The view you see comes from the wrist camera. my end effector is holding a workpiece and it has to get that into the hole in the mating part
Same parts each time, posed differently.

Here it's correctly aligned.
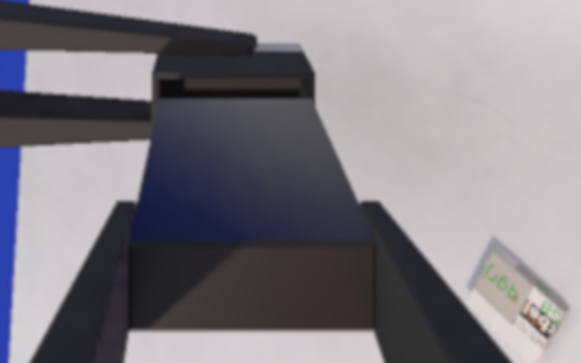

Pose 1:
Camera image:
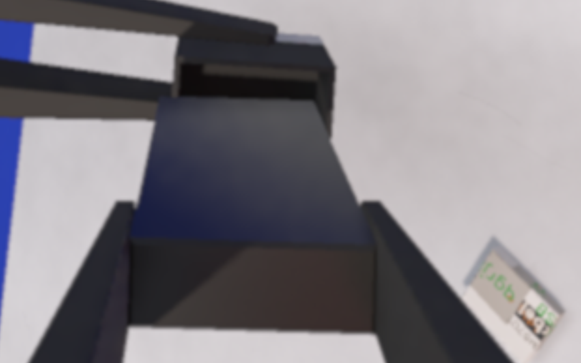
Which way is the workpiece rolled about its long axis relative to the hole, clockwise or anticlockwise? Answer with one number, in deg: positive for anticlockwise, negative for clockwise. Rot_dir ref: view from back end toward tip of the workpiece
2.0

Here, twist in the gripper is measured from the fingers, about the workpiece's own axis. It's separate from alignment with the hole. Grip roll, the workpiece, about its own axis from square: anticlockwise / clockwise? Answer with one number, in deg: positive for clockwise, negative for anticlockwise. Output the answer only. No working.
1.7

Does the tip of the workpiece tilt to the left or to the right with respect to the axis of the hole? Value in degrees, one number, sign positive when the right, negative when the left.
-0.8

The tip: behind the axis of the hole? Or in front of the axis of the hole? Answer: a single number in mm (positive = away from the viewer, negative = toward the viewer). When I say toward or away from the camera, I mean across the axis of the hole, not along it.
2
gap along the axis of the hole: 16 mm
